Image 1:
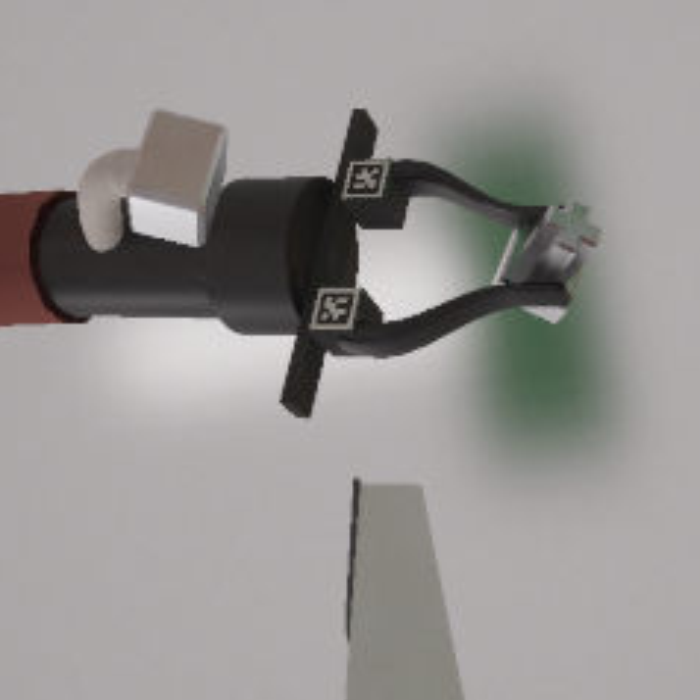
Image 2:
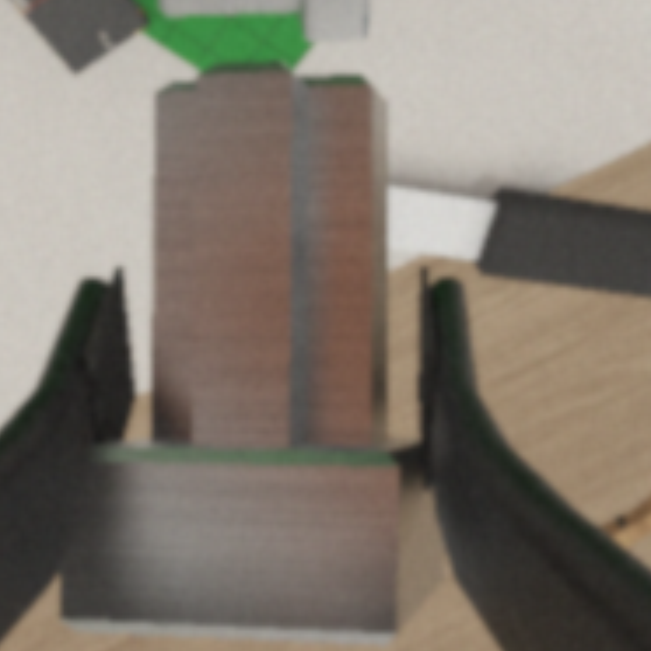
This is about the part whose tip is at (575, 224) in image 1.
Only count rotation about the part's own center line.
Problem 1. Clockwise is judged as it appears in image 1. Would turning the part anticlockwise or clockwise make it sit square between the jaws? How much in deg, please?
11° anticlockwise
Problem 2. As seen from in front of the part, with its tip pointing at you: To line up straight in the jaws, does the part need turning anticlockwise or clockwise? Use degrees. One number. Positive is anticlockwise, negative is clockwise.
11
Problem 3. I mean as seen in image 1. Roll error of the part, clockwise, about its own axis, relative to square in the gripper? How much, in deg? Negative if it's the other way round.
11
